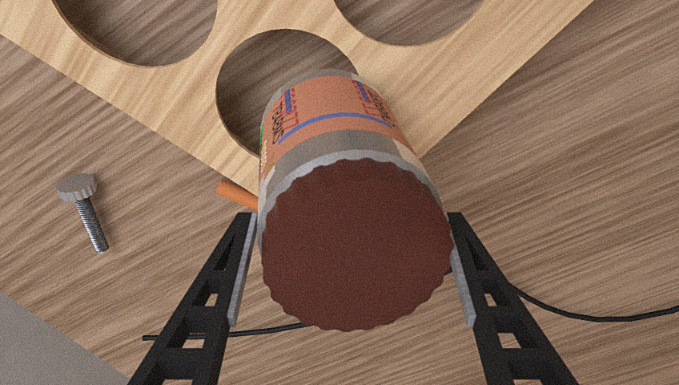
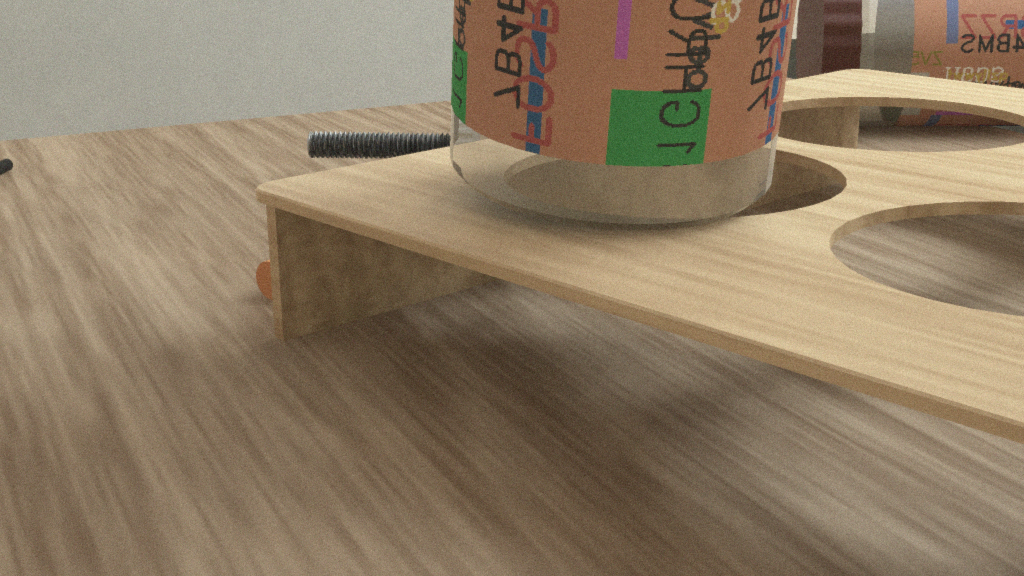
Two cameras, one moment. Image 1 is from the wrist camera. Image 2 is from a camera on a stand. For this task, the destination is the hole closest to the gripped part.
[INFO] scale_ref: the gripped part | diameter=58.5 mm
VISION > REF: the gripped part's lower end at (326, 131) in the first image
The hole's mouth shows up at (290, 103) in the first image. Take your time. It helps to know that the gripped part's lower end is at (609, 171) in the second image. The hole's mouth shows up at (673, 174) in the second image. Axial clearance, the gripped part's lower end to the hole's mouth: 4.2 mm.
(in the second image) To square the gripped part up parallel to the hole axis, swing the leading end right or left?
Right
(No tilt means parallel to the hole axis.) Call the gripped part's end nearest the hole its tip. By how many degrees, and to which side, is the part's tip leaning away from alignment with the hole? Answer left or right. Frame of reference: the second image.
3.9 degrees, left
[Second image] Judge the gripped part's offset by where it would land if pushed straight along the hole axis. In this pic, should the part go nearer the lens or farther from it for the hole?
Farther
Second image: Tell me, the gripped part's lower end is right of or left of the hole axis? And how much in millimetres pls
Left, 12 mm
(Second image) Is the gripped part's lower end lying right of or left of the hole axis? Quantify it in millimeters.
Left, 12 mm
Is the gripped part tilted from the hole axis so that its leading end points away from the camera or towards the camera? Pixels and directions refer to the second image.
Away
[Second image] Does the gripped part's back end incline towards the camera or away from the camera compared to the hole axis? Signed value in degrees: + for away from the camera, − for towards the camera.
-7.6
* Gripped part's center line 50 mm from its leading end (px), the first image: (340, 188)
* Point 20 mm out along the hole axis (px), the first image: (286, 125)
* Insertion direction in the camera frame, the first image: [0.00, -0.58, 0.82]
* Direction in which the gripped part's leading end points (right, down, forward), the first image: [-0.13, -0.51, 0.85]
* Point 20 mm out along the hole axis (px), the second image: (676, 71)
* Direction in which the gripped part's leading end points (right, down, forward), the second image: [-0.05, 0.90, 0.44]
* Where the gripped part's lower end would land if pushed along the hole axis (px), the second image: (609, 193)
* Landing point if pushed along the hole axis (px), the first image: (326, 127)
